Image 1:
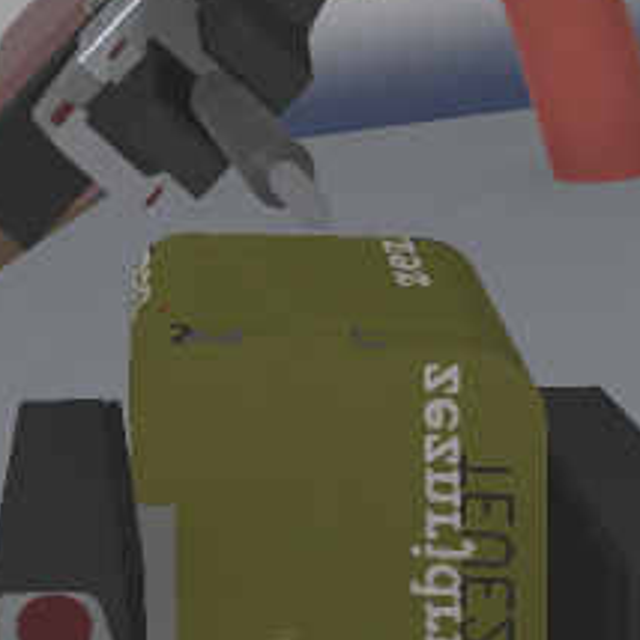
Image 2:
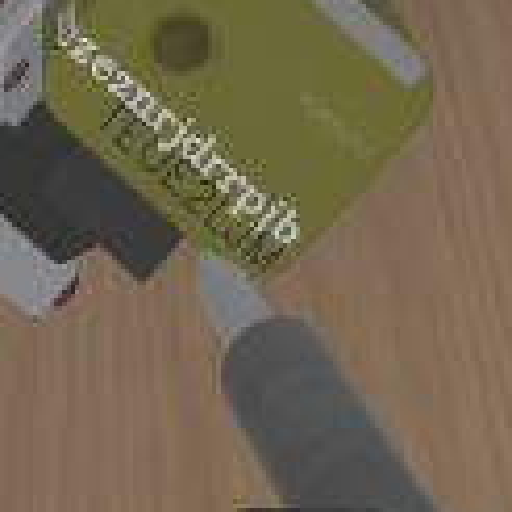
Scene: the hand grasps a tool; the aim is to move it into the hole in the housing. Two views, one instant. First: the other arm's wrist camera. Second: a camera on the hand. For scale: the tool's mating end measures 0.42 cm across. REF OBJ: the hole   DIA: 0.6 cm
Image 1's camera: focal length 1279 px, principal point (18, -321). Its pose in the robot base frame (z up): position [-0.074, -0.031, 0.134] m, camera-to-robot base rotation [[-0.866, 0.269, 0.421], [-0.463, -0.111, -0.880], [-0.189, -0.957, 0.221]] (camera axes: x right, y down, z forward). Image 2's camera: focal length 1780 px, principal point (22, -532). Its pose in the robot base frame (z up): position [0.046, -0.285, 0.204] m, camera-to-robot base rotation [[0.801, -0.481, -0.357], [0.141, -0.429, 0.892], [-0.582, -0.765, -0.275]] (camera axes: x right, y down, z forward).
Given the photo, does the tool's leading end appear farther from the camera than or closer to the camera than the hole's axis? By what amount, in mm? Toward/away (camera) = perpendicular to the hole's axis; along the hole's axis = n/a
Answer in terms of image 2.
farther, 7 mm
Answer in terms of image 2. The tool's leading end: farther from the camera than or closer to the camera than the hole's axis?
farther
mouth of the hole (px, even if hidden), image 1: (312, 340)
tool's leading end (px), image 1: (328, 228)
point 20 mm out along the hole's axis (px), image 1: (284, 229)
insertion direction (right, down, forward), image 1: [-0.09, 0.05, -0.99]
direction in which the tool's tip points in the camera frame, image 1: [0.05, -0.09, -0.99]
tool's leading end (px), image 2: (200, 252)
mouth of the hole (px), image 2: (182, 48)
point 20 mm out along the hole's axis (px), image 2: (199, 128)
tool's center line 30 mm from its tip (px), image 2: (322, 451)
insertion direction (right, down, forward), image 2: [0.01, -0.04, 1.00]
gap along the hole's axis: 29 mm
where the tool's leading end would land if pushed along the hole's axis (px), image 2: (176, 116)
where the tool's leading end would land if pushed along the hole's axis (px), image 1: (379, 389)
